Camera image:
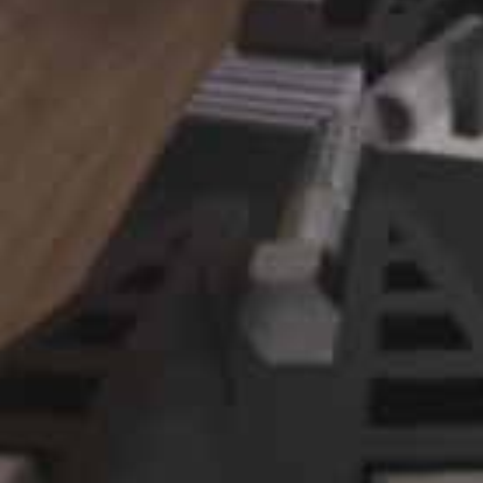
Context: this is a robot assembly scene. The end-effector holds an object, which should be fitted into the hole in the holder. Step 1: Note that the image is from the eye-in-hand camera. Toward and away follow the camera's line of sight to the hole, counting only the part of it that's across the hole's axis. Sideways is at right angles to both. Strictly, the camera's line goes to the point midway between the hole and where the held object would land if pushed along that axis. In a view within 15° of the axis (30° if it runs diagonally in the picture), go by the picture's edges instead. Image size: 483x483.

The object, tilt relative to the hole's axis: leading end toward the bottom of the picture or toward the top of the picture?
Up
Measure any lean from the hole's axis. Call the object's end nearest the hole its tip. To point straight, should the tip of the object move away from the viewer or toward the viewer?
toward
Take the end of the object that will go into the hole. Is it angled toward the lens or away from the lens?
Away from the lens
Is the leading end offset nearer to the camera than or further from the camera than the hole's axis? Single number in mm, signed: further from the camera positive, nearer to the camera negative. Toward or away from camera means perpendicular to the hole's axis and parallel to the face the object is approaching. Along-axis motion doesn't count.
1
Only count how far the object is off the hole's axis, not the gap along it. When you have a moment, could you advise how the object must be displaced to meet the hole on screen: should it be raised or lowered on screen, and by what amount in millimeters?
Lowered, 3 mm
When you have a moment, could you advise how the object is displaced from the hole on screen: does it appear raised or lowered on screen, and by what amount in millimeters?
Raised, 3 mm
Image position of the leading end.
(338, 133)
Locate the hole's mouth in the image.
(386, 118)
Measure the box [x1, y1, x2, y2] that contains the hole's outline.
[362, 93, 410, 143]
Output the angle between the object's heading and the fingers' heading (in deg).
0
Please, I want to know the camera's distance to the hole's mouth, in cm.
14.7 cm
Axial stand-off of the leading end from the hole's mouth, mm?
12 mm
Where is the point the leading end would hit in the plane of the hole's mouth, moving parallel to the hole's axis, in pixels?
(370, 107)
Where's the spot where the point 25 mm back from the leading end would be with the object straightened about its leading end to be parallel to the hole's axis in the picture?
(257, 201)
